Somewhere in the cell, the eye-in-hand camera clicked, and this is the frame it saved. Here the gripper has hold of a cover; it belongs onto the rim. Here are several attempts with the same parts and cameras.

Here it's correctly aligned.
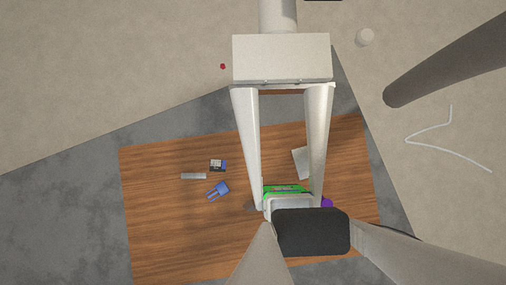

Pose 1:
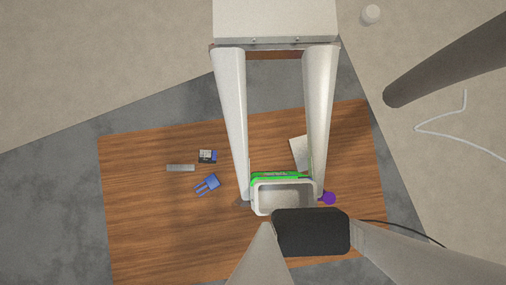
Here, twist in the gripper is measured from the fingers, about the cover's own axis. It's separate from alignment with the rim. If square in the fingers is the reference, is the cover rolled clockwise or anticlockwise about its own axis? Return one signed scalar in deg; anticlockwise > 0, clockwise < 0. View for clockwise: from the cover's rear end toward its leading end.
0
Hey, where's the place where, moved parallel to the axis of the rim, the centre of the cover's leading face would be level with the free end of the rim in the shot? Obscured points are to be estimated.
(305, 226)
